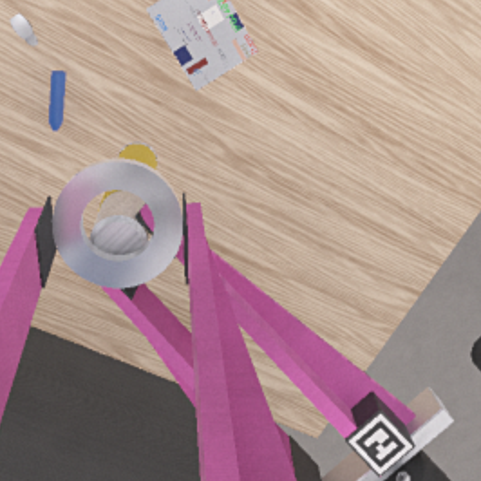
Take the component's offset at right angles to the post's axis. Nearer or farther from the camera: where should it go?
farther

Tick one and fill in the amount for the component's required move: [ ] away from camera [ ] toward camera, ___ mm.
Away from camera, 10.9 mm
